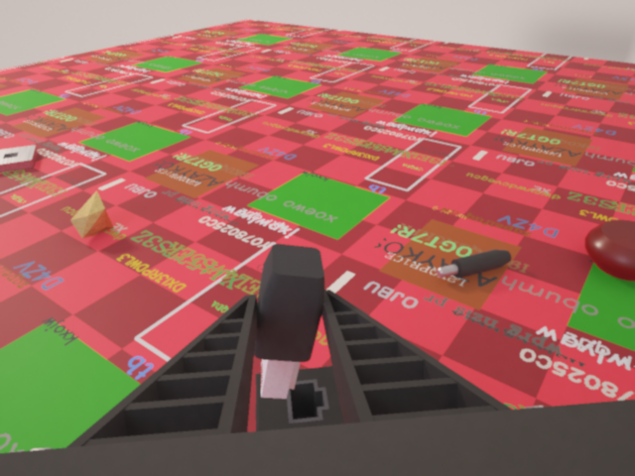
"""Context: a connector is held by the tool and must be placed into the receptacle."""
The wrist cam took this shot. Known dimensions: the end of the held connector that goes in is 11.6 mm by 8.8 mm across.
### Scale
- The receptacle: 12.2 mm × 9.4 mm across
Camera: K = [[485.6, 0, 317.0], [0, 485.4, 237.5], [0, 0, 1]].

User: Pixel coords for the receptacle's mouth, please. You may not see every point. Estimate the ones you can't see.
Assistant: [303, 400]
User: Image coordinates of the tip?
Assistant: [273, 381]
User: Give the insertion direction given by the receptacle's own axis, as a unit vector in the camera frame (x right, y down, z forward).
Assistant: [0.01, 0.84, 0.54]
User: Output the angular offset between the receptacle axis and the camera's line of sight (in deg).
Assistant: 39
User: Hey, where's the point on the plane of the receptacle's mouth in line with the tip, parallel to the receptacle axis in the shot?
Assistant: [276, 410]
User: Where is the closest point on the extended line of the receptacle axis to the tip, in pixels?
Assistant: [302, 371]
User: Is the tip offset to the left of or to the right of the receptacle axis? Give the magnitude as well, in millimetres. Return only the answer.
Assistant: 8.0 mm left
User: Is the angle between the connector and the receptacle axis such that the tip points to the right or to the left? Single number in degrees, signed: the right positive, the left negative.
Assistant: -12
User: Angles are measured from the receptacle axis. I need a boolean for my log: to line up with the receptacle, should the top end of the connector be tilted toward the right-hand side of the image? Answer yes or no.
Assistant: no
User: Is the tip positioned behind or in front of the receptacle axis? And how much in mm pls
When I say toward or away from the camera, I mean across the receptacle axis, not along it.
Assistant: 2.5 mm in front
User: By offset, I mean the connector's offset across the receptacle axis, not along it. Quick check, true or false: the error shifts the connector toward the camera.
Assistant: True
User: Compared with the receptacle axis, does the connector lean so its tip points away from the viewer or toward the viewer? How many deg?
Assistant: 1 degree toward
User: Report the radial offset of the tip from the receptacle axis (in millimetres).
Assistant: 8.4
